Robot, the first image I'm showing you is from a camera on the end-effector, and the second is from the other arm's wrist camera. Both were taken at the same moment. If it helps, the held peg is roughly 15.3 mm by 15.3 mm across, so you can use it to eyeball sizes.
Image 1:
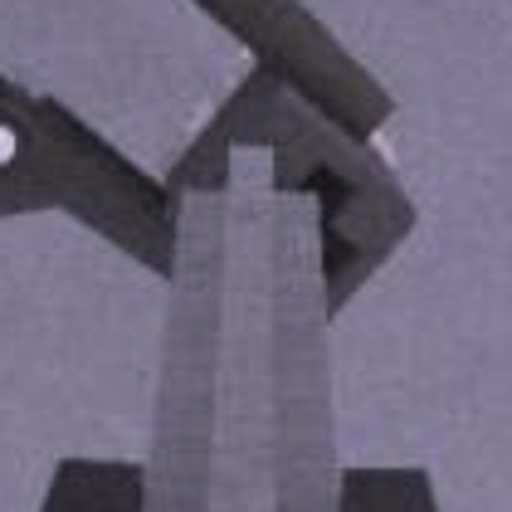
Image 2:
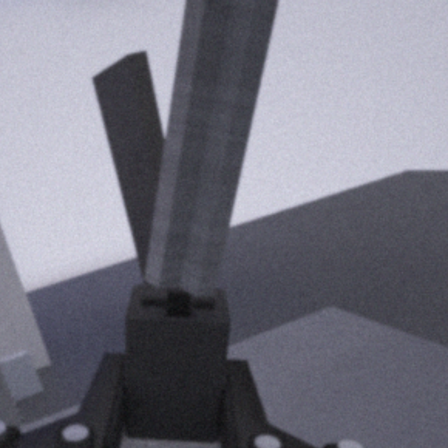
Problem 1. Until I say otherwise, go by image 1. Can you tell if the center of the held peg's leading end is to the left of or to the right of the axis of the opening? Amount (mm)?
left, 4.4 mm

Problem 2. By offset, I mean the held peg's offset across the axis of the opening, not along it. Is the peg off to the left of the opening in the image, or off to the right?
It's off to the left.

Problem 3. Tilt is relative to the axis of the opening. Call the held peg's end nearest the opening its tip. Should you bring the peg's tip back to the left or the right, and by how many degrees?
The left, 6°

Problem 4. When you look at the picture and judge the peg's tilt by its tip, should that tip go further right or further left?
The tip should go further left.

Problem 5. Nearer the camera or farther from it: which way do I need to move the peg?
Farther from it.

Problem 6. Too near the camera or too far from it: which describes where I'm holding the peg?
Too near the camera.

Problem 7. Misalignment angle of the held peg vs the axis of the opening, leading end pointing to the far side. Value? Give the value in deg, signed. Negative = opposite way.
-4

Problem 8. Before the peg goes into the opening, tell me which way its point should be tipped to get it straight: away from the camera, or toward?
Away

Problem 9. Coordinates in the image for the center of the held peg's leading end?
(249, 210)

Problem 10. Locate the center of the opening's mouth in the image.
(294, 230)

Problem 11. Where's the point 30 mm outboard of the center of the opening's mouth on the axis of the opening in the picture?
(320, 310)

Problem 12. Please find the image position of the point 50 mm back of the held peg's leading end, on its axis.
(243, 414)

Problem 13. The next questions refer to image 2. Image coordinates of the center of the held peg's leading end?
(181, 281)

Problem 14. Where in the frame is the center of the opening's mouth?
(178, 302)

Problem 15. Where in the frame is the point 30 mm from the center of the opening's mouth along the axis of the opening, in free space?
(186, 157)

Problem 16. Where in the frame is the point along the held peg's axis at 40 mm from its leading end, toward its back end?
(223, 54)

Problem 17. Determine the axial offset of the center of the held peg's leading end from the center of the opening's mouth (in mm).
7.3 mm

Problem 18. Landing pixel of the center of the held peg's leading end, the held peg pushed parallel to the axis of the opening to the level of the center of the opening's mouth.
(179, 314)

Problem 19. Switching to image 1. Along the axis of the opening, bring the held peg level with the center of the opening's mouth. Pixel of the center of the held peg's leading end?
(245, 194)
